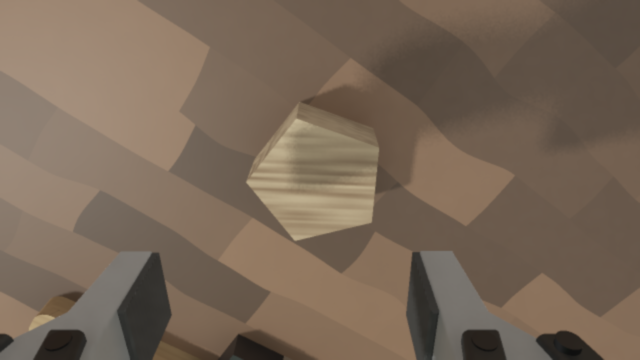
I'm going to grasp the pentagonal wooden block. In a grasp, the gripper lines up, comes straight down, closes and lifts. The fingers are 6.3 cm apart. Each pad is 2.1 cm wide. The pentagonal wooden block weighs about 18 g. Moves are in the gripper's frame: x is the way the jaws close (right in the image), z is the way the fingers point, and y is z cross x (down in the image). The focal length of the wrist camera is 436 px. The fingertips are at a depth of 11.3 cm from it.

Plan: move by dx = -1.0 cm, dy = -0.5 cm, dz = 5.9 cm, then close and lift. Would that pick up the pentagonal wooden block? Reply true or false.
false

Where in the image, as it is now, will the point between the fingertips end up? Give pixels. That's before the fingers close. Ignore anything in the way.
[271, 170]

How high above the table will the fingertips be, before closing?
0.8 cm
